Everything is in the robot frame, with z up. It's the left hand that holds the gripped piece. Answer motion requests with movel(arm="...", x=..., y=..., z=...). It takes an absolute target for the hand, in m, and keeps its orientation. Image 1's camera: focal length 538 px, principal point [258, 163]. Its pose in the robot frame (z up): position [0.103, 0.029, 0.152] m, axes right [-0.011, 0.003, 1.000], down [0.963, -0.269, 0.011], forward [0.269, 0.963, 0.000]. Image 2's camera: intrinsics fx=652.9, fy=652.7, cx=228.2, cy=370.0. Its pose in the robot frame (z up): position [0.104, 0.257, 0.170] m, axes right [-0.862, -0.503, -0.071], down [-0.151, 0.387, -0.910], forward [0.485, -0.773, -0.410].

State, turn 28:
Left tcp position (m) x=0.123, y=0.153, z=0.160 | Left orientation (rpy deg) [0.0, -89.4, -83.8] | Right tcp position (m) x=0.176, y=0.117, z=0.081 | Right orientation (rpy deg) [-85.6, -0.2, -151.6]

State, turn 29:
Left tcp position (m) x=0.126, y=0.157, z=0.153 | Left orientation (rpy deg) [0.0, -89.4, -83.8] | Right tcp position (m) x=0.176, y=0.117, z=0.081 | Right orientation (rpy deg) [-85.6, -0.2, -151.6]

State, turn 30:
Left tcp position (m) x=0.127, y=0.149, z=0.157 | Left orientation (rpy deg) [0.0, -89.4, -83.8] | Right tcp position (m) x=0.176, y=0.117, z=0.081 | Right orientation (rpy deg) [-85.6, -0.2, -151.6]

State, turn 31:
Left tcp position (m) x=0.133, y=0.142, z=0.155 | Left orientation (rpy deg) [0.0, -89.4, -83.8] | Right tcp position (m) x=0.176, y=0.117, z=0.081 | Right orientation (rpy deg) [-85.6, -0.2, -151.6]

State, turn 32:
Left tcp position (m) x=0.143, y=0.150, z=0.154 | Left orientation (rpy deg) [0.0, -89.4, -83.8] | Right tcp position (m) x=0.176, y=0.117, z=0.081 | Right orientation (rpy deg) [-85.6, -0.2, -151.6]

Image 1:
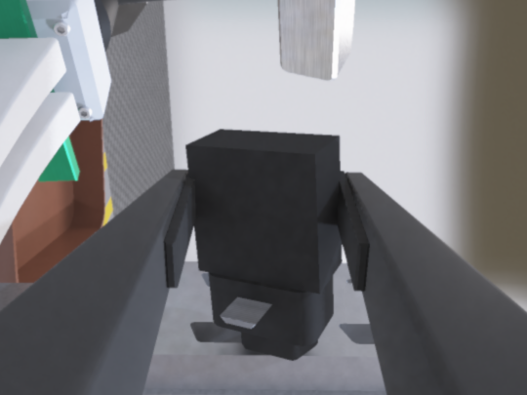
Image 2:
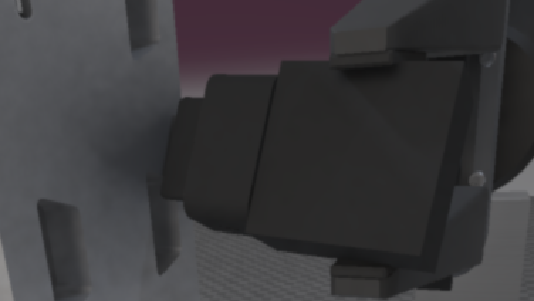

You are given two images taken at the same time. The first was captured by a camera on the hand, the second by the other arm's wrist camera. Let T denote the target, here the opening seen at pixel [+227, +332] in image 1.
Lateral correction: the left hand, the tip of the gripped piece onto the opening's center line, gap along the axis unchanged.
movel(arm="left", x=0.143, y=0.156, z=0.142)
